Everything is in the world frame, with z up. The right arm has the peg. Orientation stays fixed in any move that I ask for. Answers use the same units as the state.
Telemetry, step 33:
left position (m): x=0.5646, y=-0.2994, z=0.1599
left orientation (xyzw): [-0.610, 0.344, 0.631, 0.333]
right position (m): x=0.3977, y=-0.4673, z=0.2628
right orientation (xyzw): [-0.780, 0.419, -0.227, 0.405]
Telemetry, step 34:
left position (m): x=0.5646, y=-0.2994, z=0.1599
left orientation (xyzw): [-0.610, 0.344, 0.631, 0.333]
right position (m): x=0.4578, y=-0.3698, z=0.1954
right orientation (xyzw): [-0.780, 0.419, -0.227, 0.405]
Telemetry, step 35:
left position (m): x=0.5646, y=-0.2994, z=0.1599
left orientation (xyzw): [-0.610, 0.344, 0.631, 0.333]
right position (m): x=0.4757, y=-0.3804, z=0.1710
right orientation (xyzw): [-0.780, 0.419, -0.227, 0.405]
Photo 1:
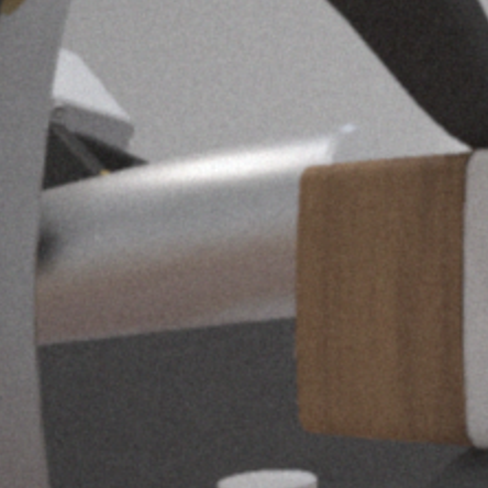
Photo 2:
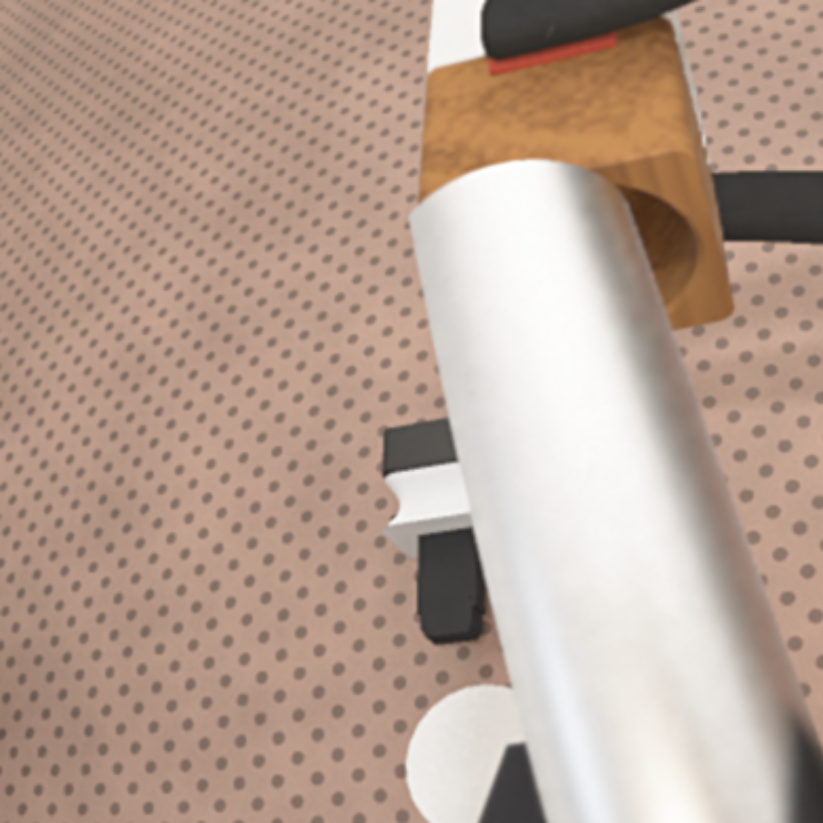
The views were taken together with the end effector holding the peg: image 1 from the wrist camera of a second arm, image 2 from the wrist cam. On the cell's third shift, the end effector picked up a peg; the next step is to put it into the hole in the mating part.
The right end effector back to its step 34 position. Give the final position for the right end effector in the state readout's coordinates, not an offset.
x=0.4578, y=-0.3698, z=0.1954
